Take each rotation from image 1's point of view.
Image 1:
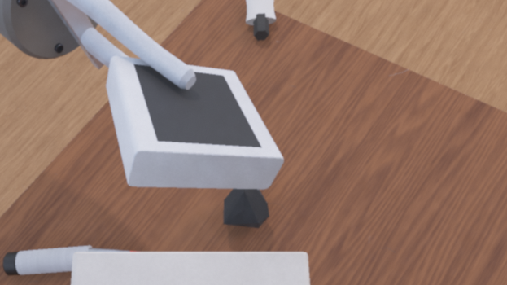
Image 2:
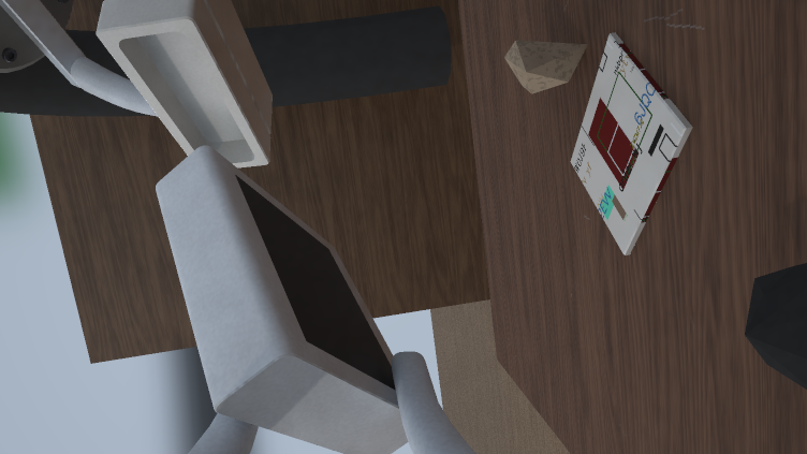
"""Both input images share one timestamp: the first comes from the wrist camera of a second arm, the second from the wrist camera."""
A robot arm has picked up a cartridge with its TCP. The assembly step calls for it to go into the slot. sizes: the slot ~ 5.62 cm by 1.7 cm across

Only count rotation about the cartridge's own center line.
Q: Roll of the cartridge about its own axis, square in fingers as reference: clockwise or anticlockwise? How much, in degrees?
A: clockwise, 34.0°

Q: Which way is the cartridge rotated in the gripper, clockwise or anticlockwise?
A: clockwise
